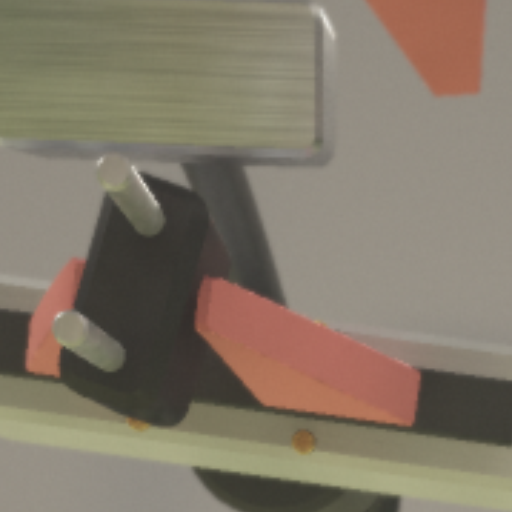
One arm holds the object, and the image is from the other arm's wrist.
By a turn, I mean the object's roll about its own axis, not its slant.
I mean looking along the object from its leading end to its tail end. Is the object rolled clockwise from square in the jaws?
Yes

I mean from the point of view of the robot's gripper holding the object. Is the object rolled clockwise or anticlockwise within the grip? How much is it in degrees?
10° anticlockwise

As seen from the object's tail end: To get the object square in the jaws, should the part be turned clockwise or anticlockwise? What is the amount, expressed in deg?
10° clockwise
